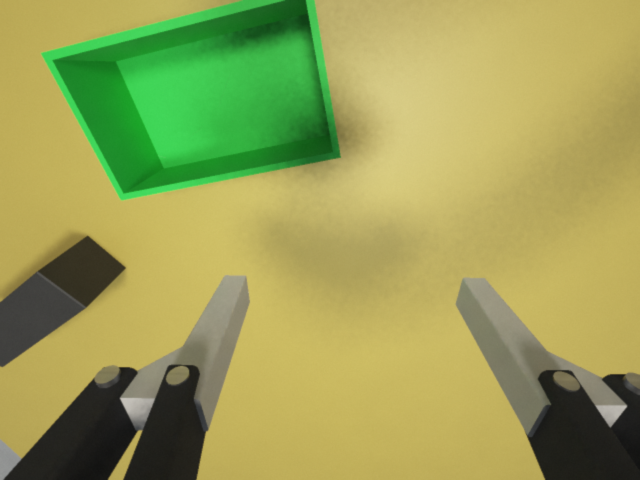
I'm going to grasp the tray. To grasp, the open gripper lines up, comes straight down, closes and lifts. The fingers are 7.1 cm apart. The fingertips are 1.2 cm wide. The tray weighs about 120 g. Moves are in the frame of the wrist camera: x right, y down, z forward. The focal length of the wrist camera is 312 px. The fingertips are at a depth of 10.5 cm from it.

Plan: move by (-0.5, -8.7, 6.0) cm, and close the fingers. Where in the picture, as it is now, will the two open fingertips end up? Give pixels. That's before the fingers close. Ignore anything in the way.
(264, 108) and (398, 109)

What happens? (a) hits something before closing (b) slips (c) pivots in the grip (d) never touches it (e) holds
d

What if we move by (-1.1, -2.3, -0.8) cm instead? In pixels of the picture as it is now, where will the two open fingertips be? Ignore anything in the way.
(206, 221) and (433, 223)

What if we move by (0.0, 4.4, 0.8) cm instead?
(253, 406) and (448, 409)

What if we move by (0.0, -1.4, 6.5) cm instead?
(276, 245) and (406, 246)

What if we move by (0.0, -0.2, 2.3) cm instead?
(261, 274) and (433, 276)

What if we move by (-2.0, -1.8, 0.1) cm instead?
(190, 235) and (399, 237)

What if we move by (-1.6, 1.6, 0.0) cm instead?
(201, 337) and (411, 340)

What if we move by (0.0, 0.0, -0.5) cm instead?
(244, 292) and (466, 294)

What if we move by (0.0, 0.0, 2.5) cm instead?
(262, 280) and (432, 281)
